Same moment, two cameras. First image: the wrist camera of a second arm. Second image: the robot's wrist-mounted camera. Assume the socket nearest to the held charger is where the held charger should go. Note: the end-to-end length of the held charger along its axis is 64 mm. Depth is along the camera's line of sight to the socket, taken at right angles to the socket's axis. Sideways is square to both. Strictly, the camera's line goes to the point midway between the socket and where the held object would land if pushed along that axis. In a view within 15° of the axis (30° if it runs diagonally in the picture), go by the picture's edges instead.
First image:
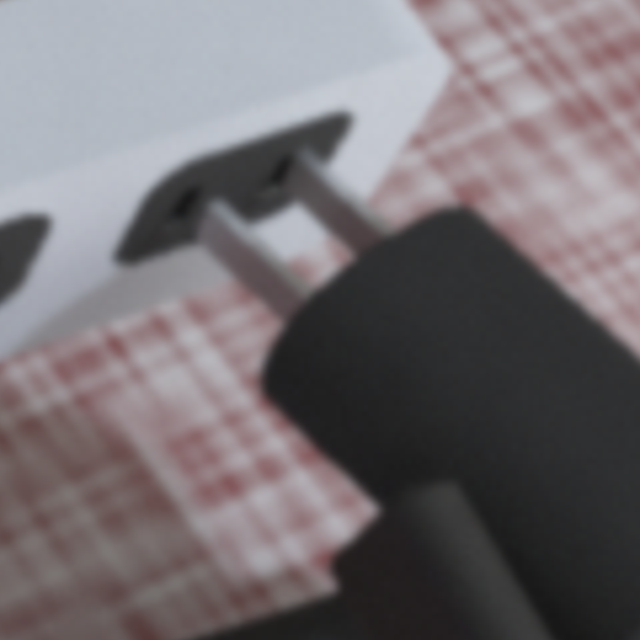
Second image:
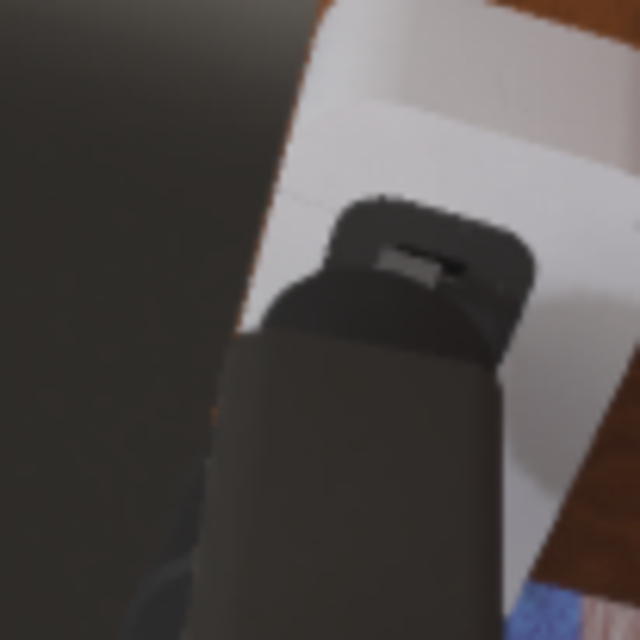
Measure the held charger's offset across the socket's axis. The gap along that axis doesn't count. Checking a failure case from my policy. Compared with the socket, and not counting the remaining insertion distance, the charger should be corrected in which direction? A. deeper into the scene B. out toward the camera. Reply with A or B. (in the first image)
A

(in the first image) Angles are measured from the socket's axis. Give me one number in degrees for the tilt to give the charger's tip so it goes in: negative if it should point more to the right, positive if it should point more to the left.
-12°

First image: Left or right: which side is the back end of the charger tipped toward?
Right

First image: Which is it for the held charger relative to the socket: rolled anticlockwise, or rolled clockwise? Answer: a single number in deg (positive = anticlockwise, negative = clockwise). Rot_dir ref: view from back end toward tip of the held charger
3

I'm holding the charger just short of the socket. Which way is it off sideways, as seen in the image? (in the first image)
Right.
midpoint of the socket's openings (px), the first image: [232, 191]
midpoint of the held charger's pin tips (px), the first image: [248, 191]
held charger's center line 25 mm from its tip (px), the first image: [412, 346]
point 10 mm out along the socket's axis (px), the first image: [279, 262]
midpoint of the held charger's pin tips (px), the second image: [397, 312]
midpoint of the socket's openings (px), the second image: [416, 309]
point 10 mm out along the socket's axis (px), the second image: [405, 372]
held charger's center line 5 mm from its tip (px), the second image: [389, 335]
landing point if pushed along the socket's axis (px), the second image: [398, 302]
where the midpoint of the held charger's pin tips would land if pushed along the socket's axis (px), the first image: [240, 180]

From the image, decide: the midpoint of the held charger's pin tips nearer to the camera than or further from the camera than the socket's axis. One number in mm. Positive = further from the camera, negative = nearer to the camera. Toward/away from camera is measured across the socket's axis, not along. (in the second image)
-0.6
